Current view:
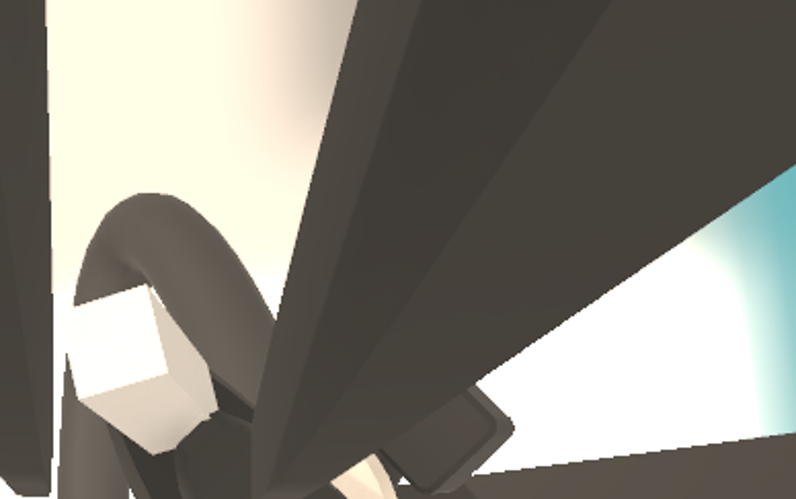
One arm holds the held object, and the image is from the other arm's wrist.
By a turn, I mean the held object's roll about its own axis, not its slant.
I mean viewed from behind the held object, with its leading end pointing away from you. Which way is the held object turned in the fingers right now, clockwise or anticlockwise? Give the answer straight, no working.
Anticlockwise
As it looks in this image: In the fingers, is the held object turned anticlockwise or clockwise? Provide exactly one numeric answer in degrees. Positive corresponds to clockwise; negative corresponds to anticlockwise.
30
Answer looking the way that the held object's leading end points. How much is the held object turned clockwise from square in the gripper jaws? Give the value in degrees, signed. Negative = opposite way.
-30
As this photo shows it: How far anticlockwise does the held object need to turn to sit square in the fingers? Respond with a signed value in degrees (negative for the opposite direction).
30
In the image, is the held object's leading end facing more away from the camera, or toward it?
Toward
